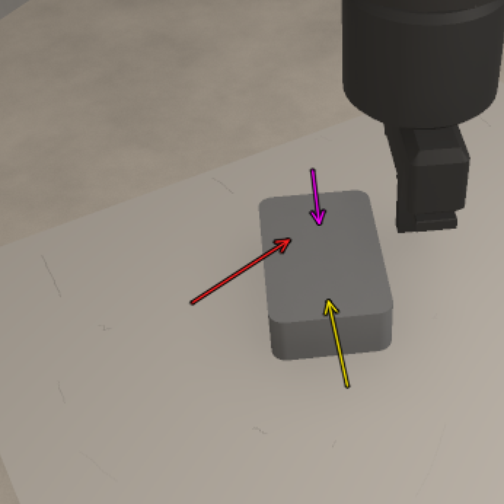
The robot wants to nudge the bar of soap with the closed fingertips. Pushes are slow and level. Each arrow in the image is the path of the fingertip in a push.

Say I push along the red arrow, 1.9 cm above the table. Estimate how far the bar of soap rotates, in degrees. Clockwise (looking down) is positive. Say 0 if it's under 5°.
22

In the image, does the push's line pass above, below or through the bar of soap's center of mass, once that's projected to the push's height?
Above it

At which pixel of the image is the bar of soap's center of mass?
(322, 270)

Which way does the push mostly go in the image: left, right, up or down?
right

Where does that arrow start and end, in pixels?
From (192, 302) to (288, 240)
